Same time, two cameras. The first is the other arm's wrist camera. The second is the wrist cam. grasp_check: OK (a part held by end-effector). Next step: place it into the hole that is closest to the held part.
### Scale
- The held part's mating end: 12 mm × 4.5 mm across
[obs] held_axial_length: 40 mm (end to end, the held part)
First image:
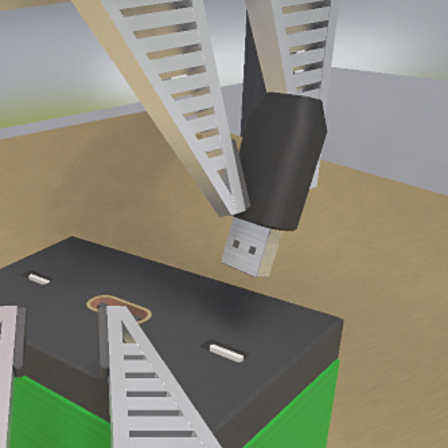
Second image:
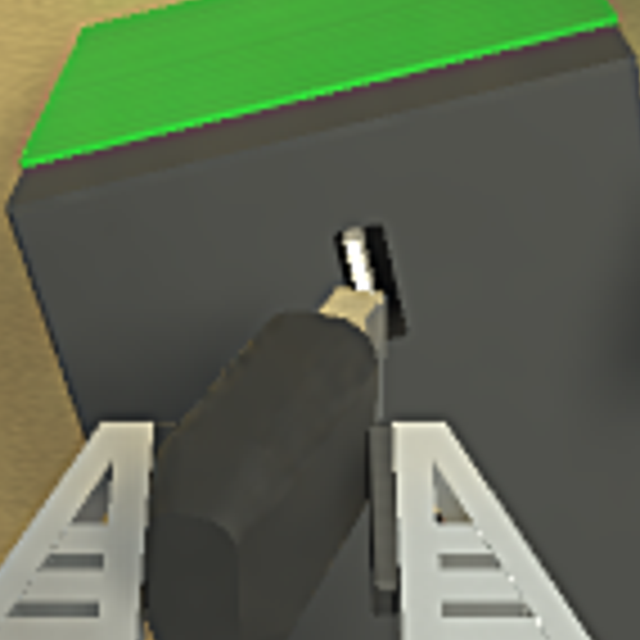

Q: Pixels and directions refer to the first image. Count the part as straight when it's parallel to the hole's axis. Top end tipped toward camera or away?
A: away
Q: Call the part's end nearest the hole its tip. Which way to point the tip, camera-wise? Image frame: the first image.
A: Away from the camera.
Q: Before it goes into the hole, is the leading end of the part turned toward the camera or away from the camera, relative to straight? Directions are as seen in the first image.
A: toward
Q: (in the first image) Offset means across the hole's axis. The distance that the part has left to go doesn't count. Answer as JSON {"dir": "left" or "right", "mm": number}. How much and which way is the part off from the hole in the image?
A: {"dir": "right", "mm": 4}
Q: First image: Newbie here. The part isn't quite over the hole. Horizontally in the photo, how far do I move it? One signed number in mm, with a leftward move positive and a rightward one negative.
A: +4 mm
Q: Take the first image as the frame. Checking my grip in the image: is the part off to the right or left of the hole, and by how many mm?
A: Right, 4 mm
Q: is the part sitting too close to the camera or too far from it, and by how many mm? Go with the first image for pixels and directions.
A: too close to the camera, 1 mm
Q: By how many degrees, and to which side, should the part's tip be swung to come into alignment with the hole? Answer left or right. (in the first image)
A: 12 degrees, right
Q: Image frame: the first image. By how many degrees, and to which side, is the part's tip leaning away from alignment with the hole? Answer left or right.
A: 12 degrees, left
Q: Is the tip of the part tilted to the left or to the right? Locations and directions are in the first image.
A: The tip is tilted to the left.
